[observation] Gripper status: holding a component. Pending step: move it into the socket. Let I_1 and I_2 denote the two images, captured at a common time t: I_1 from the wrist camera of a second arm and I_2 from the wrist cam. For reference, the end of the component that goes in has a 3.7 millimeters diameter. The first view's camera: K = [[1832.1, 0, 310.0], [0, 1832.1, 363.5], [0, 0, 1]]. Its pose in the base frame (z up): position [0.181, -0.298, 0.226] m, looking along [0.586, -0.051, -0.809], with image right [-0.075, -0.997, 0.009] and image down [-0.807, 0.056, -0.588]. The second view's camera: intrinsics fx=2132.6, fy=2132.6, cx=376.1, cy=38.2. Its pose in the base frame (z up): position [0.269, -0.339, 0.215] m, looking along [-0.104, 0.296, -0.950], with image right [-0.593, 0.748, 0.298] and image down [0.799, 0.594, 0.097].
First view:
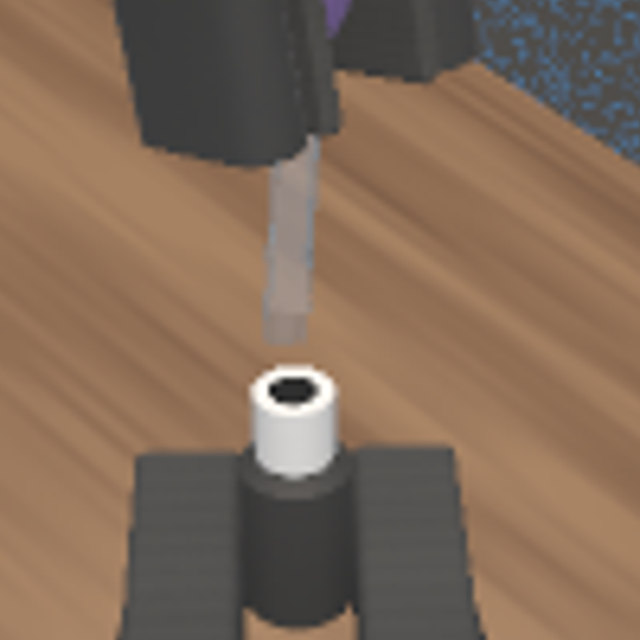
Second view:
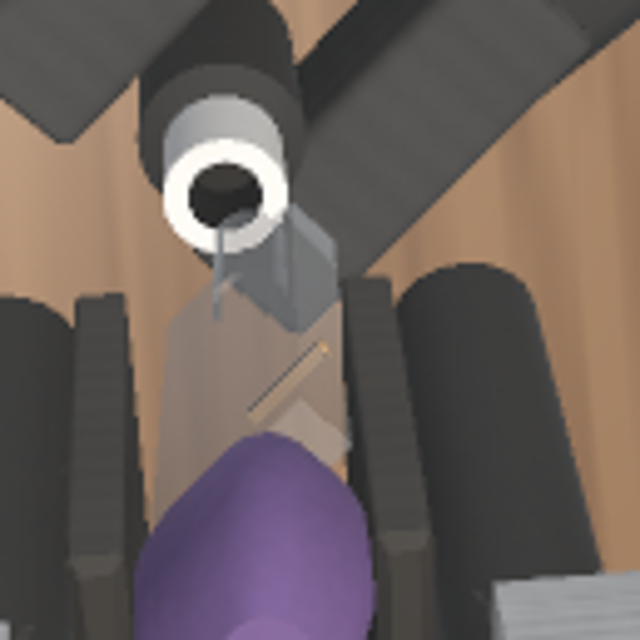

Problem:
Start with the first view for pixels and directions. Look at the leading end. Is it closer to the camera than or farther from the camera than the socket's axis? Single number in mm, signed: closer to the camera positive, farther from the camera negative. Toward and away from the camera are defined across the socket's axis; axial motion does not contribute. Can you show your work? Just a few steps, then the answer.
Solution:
The first view: leading end at [284, 333], socket at [293, 390]
The second view: leading end at [250, 242], socket at [225, 196]
Let g be the gap along the axis, d the offset away from the first view's camera, and s the offset to the right in the first view
s ≈ -0.6 mm
In the first view it looks 4.6 mm out along the axis: 0.81 g + 0.59 d = 4.6
In the second view it looks 1.1 mm across the axis (right is positive): -0.72 d - 0.7 s = 1.1
Solving: g = 6.4 mm, d = -0.9 mm
So: +0.9

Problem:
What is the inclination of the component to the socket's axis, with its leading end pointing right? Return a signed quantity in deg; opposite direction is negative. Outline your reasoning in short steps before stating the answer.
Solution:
Leading end at [284, 333]
10 mm back along its center line: [290, 230]
If it were straight, that would be at [281, 228]
The difference has a component of 9.5 px right
At about 12.8 px/mm, that's 9.5 / 12.8 = 0.7 mm
Its tail end leans asin(0.7 / 10) = 4° that way, so its leading end points left
So: -4
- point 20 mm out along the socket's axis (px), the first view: [288, 182]
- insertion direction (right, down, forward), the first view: [0.02, 0.82, 0.58]
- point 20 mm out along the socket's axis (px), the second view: [236, 375]
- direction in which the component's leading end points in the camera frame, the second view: [-0.06, -0.28, 0.96]
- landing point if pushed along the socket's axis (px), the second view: [246, 191]
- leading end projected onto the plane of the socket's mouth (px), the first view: [286, 398]
